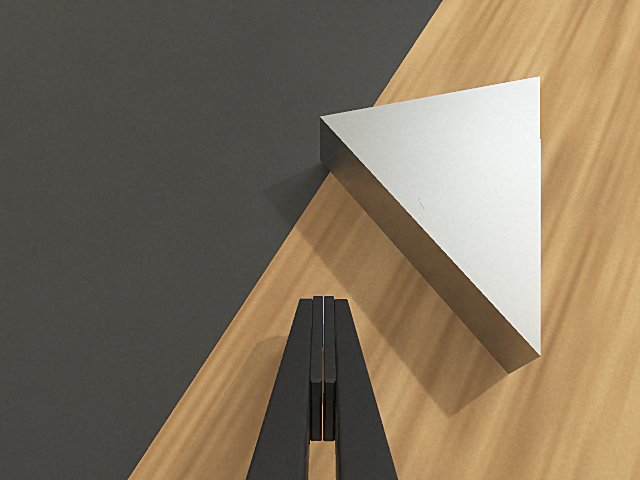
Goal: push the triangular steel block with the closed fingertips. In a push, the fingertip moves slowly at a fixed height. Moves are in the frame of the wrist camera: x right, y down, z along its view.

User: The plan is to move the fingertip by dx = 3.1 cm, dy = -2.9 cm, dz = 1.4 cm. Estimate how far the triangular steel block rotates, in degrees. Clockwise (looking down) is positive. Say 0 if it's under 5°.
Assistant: 0

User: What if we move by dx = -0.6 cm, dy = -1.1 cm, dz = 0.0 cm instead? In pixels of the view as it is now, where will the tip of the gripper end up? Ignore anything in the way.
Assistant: (298, 275)

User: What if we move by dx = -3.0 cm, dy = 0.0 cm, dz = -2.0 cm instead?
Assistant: (177, 338)

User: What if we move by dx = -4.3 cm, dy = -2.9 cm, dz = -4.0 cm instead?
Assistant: (65, 184)
